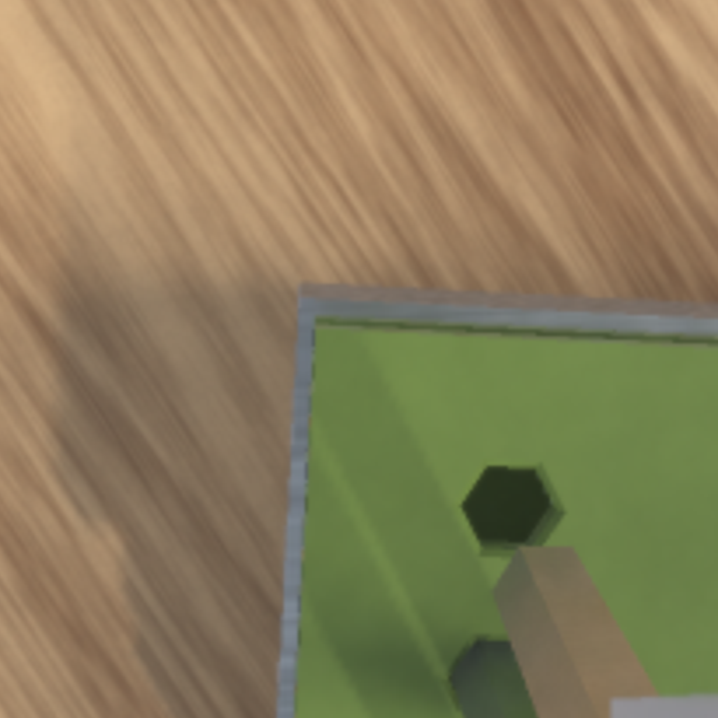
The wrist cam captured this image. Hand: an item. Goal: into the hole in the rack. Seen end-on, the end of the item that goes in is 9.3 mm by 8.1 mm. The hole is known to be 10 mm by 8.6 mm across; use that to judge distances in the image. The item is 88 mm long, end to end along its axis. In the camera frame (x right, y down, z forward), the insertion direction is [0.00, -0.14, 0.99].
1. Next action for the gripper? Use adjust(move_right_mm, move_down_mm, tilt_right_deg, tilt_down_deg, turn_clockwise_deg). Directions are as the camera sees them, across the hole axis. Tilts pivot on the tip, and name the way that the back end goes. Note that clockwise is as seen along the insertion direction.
adjust(0.2, -1.3, 0, -2, 3)
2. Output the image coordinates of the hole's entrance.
[509, 509]
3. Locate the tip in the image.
[544, 589]
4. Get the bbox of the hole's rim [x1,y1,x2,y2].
[463, 467, 554, 551]
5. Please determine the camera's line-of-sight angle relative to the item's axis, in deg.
16°
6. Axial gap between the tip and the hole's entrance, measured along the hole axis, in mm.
Can't tell exactly from nearly end-on: probably 15 to 37 mm. A look from the side would settle it.
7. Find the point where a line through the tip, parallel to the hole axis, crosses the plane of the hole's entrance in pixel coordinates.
[506, 522]
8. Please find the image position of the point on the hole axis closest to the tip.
[546, 574]
